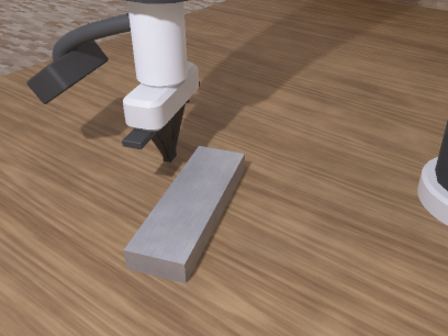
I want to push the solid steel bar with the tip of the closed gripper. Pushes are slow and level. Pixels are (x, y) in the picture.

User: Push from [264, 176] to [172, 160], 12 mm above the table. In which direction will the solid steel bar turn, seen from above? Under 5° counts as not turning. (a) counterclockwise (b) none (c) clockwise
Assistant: a

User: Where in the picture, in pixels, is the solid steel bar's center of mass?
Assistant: [193, 203]

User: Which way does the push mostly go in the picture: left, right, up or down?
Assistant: left
